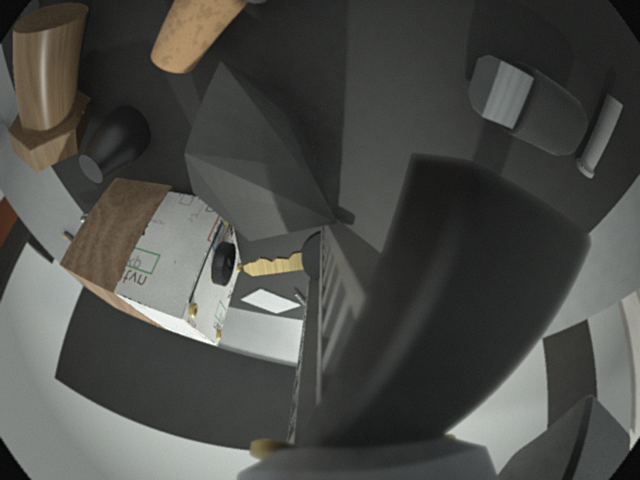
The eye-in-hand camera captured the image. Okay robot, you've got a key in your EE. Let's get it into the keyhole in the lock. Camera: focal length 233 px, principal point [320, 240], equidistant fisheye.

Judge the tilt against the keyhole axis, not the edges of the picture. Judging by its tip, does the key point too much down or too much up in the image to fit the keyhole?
down
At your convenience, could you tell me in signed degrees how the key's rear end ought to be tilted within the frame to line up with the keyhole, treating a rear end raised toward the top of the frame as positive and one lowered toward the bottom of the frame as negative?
-19°
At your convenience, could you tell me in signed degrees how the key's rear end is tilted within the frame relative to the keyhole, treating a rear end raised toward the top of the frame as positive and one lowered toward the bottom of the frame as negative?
+19°
